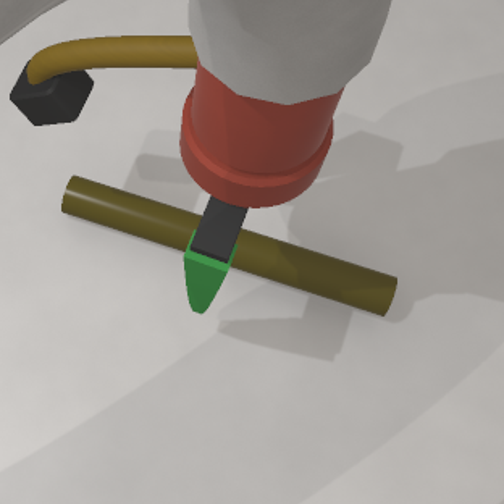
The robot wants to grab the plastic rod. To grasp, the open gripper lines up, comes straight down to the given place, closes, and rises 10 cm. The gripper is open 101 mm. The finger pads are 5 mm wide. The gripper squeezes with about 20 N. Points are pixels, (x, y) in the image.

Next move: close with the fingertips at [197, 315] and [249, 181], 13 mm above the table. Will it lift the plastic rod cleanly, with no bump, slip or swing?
Yes.
